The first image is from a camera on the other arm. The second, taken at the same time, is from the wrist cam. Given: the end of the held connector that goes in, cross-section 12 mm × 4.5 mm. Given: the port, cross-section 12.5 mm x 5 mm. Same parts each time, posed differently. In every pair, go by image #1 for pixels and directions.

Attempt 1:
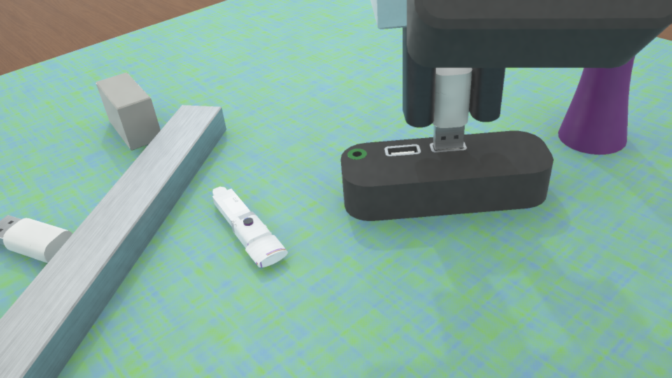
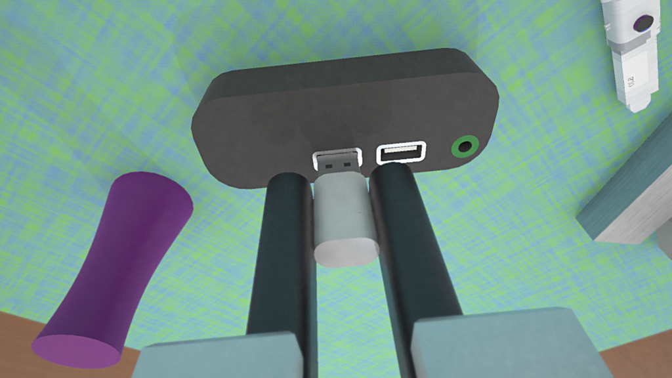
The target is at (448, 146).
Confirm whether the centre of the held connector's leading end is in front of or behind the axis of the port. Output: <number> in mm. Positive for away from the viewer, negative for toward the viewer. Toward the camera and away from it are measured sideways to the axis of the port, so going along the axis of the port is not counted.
0.0

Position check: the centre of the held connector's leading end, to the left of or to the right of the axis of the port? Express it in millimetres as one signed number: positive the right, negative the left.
0.0

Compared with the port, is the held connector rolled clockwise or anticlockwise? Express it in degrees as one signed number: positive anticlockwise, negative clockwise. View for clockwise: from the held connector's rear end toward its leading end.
0

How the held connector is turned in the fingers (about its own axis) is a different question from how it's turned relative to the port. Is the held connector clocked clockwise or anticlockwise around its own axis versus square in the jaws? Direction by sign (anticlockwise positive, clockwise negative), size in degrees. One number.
0

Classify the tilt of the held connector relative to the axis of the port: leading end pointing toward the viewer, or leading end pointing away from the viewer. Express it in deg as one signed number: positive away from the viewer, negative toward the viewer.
0

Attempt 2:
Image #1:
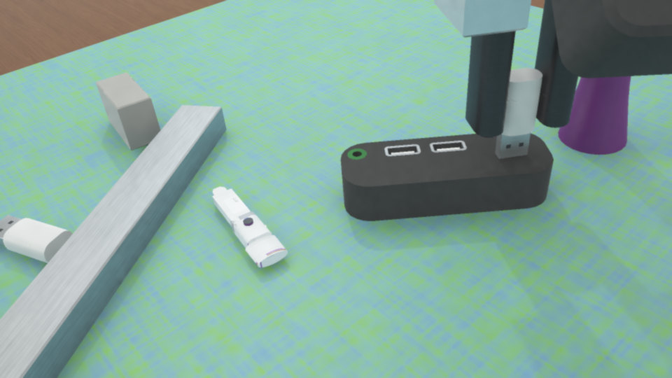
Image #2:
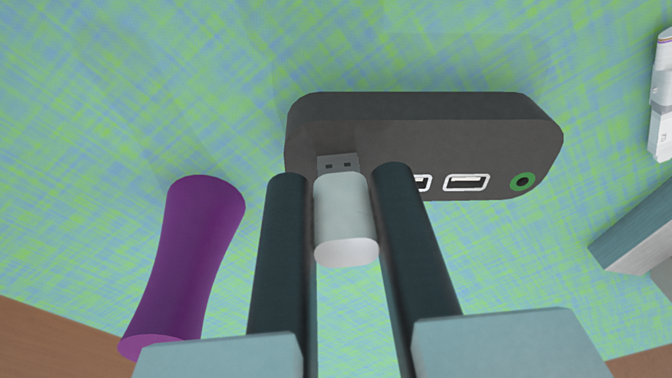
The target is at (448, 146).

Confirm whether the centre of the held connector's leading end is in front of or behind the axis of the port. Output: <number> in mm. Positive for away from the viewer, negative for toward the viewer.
-3.0

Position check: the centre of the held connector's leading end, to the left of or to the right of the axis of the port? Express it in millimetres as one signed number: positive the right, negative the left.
25.6

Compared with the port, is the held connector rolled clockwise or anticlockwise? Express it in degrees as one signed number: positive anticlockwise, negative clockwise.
6

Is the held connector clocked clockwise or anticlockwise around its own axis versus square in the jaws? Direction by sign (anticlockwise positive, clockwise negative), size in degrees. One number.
0

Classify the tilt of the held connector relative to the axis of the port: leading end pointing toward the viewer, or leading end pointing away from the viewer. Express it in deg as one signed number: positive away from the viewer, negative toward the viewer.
0
